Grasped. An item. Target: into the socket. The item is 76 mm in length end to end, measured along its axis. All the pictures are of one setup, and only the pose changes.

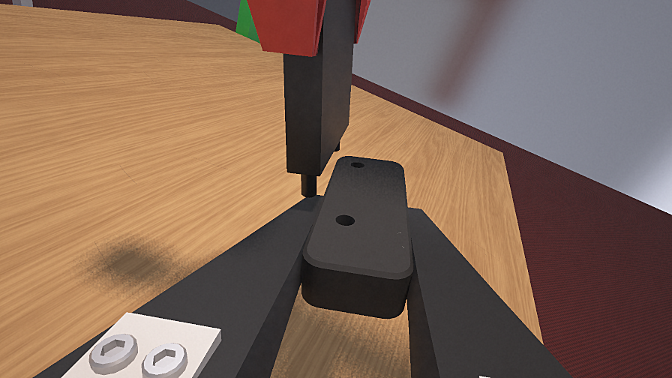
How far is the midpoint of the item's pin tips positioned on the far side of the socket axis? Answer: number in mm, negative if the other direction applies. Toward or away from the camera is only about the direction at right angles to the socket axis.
12

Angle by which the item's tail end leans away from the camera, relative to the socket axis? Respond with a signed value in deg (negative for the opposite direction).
0

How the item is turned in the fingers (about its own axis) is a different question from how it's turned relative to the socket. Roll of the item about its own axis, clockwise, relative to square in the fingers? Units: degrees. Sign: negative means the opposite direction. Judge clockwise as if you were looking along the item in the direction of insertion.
-2

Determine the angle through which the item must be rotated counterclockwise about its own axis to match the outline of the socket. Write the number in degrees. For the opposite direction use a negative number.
2
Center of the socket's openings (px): (352, 188)
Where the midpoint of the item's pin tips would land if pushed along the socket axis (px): (323, 172)
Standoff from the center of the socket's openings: 1 mm

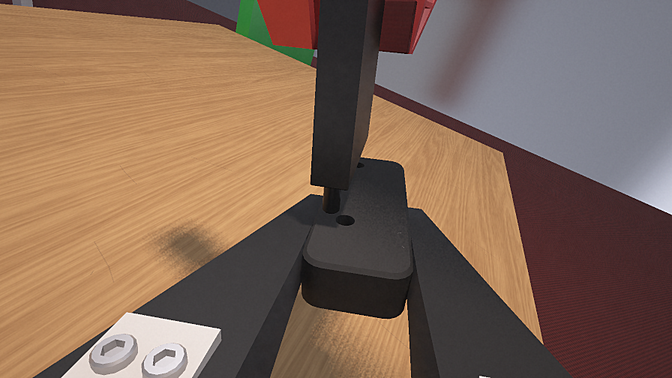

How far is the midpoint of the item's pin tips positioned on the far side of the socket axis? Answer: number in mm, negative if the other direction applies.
0

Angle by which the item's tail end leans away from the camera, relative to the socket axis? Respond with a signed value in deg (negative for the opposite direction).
3

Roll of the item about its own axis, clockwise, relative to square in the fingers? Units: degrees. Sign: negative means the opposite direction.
-24

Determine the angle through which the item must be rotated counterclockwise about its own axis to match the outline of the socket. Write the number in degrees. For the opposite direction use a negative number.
3
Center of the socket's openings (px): (352, 188)
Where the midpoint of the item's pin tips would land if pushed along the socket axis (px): (342, 186)
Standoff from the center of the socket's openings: 2 mm

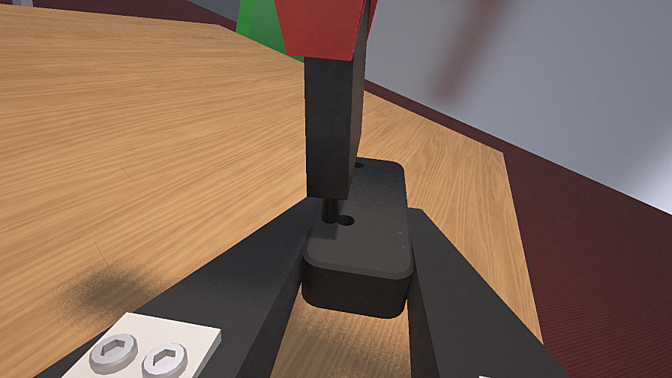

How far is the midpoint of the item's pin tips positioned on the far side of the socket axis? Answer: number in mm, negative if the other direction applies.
-6

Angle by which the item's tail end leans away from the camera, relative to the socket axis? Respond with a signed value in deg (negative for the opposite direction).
1

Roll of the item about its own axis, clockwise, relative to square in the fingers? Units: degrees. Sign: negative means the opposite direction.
0

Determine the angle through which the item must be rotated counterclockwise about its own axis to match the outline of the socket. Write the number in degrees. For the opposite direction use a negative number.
-1
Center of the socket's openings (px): (352, 188)
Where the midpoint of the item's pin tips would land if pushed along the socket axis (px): (338, 193)
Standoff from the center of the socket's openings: 3 mm

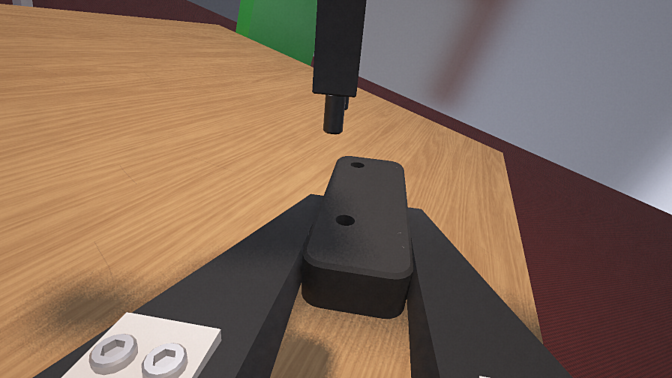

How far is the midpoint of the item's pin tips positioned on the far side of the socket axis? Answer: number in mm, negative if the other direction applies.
0

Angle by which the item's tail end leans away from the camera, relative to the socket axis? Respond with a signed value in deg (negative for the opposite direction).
6

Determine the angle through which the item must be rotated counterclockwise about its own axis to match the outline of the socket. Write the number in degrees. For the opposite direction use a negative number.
-4
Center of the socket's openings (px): (352, 188)
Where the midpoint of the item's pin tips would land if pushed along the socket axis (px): (332, 186)
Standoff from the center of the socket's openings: 27 mm

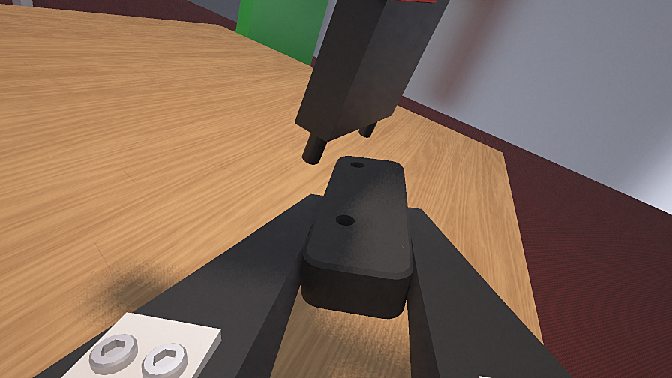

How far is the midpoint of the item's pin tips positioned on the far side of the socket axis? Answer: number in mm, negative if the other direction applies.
0

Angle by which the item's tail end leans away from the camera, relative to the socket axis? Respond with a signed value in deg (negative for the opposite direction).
-2

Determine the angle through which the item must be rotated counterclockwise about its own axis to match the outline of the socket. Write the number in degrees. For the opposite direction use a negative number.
18
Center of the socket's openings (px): (352, 188)
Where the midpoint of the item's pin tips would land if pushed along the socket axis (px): (337, 186)
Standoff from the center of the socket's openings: 17 mm
